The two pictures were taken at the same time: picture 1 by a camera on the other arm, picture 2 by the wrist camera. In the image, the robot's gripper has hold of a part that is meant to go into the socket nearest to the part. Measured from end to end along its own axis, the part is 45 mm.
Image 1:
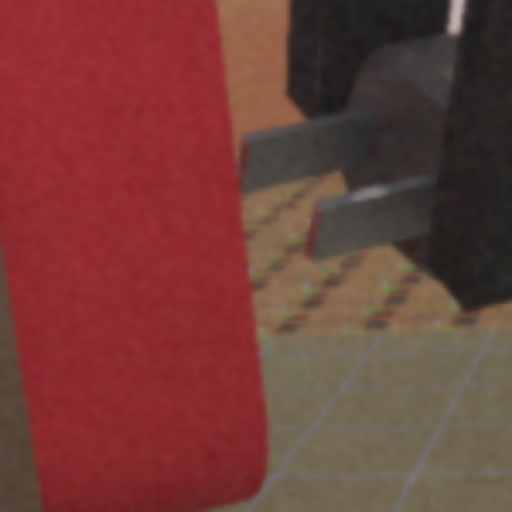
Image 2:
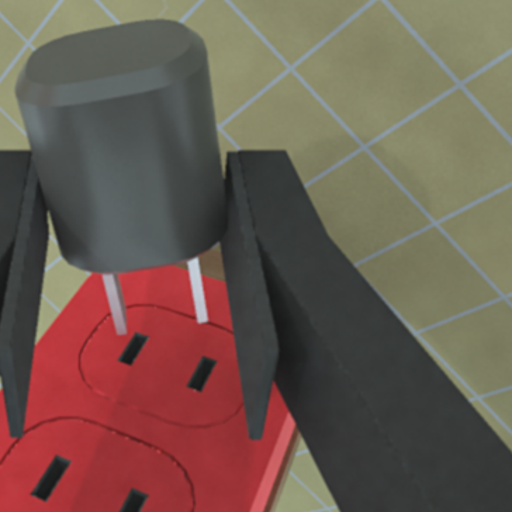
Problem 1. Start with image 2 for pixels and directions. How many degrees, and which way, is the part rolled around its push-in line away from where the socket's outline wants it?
28° counterclockwise.
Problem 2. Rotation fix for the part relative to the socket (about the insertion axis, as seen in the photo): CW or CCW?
CW
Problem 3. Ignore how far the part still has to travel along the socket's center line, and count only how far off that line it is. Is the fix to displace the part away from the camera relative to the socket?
Yes
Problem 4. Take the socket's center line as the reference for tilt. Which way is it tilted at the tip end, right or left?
right
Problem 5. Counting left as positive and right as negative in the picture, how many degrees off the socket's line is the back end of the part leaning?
11°
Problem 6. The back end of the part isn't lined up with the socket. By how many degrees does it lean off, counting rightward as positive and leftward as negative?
-11°
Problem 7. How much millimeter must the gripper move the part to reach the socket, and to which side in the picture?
1 mm to the right
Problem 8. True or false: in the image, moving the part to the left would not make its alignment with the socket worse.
False
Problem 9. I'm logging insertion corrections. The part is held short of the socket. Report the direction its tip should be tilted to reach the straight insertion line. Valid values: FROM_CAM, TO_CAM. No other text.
FROM_CAM
